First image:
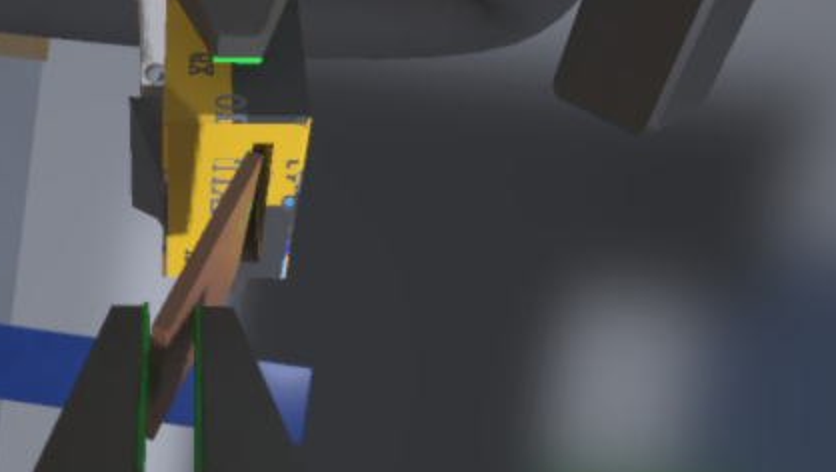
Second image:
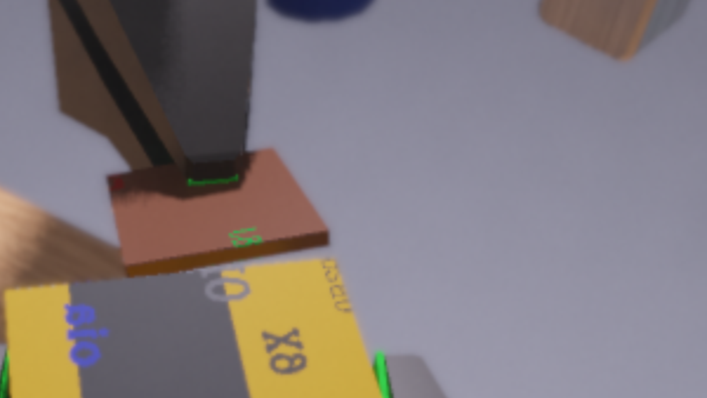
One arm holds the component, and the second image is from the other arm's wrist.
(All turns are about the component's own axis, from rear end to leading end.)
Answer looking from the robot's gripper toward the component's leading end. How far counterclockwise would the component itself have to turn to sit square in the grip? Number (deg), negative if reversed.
5
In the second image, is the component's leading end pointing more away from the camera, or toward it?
Toward
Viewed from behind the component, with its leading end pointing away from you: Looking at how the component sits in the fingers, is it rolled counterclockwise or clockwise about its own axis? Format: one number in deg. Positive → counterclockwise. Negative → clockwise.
-5
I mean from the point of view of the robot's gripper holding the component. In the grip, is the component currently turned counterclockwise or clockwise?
Clockwise
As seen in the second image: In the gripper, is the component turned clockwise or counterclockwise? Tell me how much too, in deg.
Counterclockwise, 5 deg
